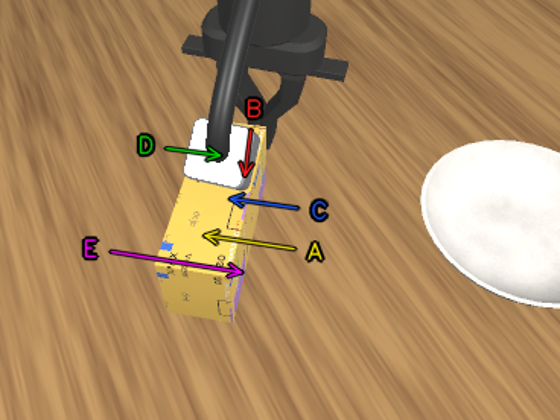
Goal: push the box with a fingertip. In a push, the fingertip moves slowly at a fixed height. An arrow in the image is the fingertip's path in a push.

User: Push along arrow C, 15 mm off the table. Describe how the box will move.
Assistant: It slides, and turns counterclockwise by about 35° (seen from above).
